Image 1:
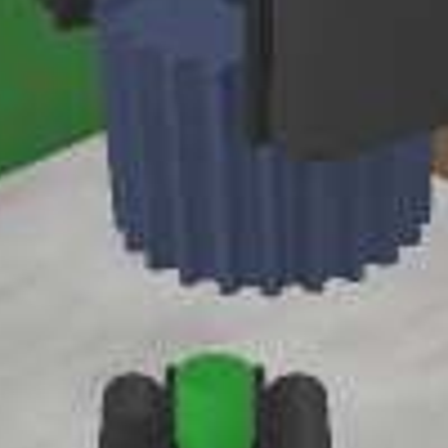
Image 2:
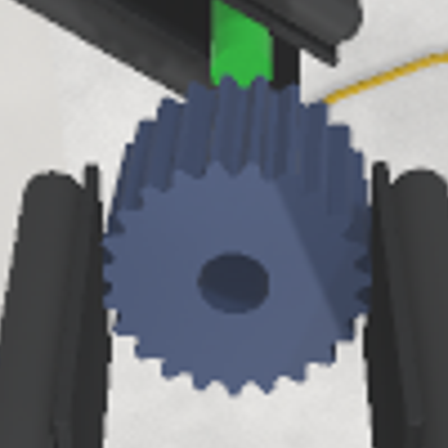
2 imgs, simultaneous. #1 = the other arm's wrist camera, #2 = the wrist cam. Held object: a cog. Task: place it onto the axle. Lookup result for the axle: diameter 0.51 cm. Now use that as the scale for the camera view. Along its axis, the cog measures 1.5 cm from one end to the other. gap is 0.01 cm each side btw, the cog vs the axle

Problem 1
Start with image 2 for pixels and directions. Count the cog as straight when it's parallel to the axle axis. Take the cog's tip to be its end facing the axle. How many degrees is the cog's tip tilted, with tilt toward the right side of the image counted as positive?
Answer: 3°
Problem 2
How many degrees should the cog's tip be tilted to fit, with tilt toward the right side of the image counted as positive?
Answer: -3°
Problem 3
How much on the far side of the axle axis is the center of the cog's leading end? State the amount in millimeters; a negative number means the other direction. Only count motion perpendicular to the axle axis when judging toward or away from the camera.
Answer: 4.5
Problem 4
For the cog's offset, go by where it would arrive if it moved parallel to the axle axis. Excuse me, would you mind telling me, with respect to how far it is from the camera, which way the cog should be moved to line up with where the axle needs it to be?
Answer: Nearer the camera
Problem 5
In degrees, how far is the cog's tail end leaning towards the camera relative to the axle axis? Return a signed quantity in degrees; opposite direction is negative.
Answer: 6
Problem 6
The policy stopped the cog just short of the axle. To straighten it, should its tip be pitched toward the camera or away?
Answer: Its tip should be pitched toward the camera.
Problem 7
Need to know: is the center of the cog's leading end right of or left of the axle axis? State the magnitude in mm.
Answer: 0.1 mm right
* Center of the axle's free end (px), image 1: [215, 372]
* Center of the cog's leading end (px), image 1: [272, 206]
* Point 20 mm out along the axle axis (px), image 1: [215, 84]
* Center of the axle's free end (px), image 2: [241, 72]
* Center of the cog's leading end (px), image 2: [243, 188]
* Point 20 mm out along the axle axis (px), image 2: [243, 208]
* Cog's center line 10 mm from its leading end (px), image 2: [237, 251]
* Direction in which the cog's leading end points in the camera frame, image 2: [0.07, -0.53, 0.85]
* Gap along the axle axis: 10.8 mm
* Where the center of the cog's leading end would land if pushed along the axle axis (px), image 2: [242, 116]
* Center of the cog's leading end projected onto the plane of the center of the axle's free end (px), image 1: [268, 352]
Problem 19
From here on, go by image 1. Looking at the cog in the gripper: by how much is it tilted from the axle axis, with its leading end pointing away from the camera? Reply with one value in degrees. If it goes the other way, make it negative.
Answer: 6
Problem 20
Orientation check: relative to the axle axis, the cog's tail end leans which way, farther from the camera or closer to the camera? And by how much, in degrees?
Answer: 6° closer
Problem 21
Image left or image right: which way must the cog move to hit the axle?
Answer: Image left
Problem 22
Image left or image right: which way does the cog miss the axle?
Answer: Image right
